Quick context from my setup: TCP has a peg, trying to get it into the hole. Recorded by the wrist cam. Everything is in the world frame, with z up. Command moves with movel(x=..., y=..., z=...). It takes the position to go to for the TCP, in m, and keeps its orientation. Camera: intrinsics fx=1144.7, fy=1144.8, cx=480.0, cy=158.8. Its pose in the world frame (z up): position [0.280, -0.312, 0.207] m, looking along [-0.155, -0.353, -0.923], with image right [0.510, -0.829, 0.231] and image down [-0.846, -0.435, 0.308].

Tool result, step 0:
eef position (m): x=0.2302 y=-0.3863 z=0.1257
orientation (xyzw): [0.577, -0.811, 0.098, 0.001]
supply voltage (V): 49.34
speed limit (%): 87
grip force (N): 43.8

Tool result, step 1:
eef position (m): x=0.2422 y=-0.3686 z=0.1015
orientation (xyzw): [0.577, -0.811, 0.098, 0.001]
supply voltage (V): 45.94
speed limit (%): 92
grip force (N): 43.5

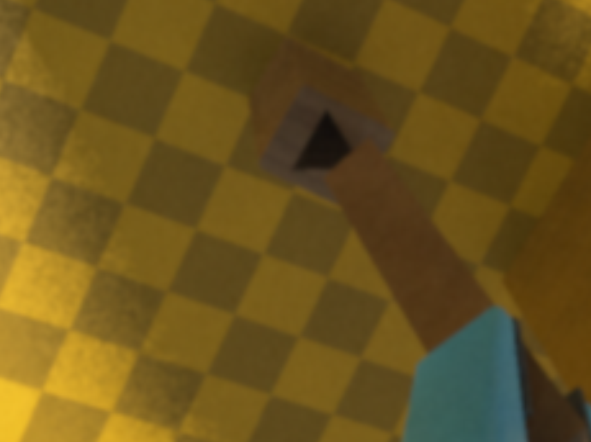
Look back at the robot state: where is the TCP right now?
x=0.2422 y=-0.3686 z=0.1015
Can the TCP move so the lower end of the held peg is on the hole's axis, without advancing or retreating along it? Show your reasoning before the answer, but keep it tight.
Now at x=0.2422 y=-0.3686 z=0.1015
Move by x=-0.0008 y=0.0039 z=0.0000
x: 0.2422 - 0.0008 = 0.2414
y: -0.3686 + 0.0039 = -0.3647
z: 0.1015 + 0.0000 = 0.1015
So: movel(x=0.2414, y=-0.3647, z=0.1015)
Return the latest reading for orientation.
[0.577, -0.811, 0.098, 0.001]
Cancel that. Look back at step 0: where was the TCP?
x=0.2302 y=-0.3863 z=0.1257
